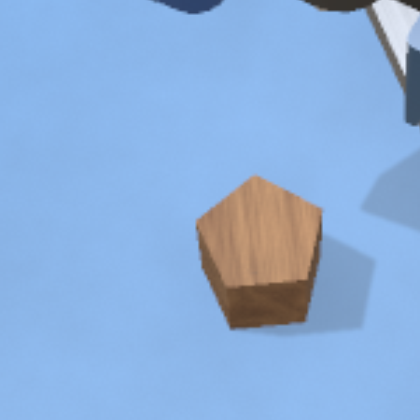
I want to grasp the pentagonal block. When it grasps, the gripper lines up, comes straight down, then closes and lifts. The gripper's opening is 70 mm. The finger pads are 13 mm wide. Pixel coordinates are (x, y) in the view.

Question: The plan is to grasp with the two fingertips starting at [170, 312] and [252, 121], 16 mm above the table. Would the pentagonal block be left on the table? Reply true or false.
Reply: true
